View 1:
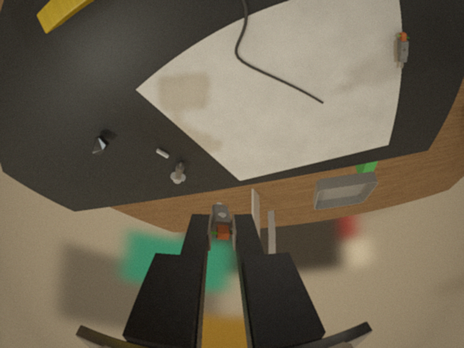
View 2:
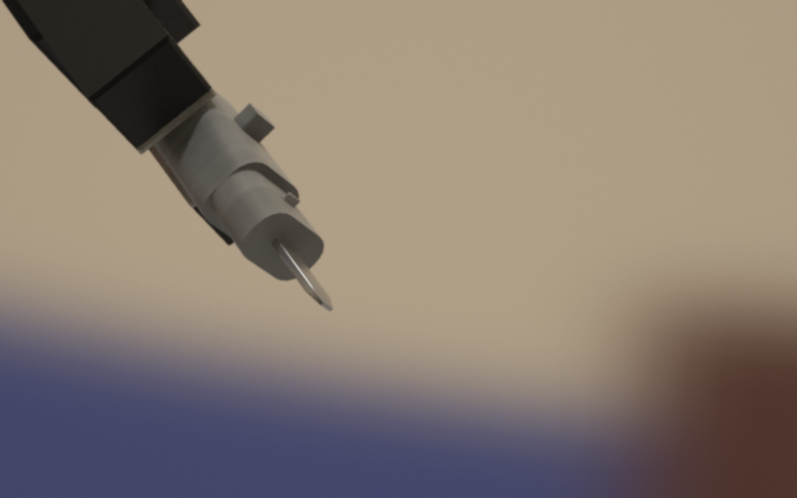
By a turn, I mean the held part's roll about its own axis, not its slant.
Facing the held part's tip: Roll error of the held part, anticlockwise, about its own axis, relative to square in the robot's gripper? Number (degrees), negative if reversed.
+9
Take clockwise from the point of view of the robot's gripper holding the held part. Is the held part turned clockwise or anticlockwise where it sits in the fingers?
clockwise
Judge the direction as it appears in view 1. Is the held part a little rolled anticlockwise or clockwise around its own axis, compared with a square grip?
clockwise
